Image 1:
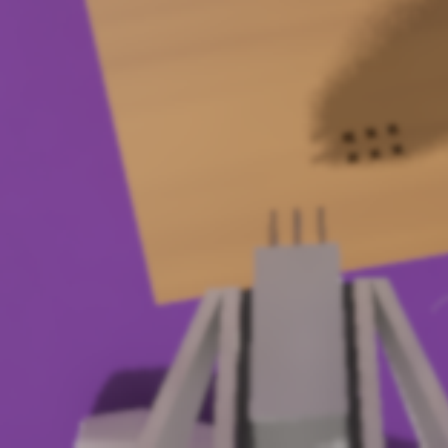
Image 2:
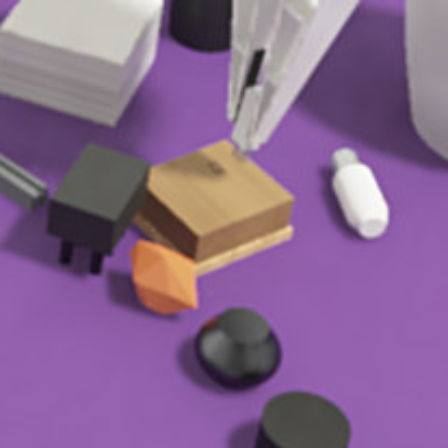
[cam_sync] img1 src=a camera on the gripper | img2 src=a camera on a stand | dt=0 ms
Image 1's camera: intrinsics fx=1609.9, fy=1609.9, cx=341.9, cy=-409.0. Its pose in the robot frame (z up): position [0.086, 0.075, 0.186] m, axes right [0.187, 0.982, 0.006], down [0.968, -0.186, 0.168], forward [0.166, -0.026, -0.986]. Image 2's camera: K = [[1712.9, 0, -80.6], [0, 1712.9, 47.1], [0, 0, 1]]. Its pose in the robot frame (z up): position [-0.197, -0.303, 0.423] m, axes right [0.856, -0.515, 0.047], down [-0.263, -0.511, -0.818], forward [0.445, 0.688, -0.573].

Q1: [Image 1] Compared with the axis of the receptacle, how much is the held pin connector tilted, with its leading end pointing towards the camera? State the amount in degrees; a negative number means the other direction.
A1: 7

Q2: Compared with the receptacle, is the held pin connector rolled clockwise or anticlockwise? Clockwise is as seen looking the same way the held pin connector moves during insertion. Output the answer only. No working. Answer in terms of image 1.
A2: Clockwise

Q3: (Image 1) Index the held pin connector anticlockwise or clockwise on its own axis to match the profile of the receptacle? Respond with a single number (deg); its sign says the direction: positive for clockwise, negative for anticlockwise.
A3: -8

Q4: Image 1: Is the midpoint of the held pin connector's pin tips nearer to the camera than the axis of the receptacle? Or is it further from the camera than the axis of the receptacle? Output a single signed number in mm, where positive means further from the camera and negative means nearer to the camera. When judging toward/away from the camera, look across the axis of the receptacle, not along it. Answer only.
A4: 4

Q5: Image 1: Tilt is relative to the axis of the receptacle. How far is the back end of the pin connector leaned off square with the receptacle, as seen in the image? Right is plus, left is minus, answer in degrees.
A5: 2°

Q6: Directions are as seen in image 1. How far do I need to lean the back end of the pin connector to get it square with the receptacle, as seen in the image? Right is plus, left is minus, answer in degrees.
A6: -2°
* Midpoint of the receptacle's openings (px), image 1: (372, 144)
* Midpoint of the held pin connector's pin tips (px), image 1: (297, 221)
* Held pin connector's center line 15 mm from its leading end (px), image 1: (299, 324)
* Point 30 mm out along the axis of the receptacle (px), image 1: (380, 306)
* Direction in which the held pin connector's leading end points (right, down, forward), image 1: [-0.04, -0.29, 0.96]
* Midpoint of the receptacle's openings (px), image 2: (216, 167)
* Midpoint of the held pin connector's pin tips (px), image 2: (239, 159)
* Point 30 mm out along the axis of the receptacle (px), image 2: (228, 104)
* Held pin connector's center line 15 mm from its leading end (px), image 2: (249, 126)
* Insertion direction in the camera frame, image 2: [-0.05, 0.82, 0.57]
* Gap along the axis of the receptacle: 9 mm
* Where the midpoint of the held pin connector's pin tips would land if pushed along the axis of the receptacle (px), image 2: (235, 179)
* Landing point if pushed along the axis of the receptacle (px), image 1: (299, 175)
